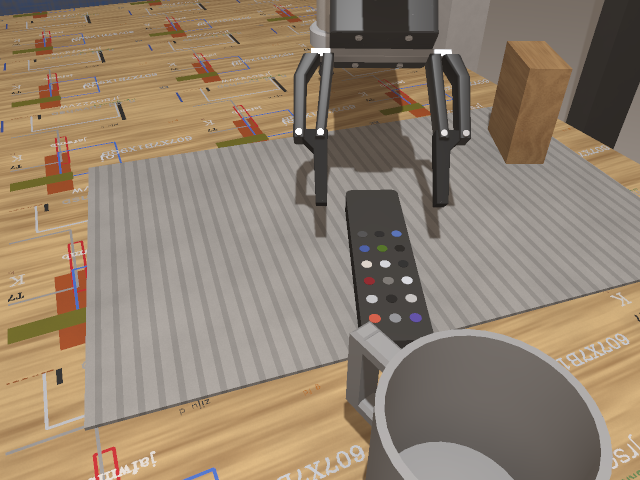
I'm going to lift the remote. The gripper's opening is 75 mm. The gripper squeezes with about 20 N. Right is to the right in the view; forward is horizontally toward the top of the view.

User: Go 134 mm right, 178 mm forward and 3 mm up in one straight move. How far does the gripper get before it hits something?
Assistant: About 108 mm
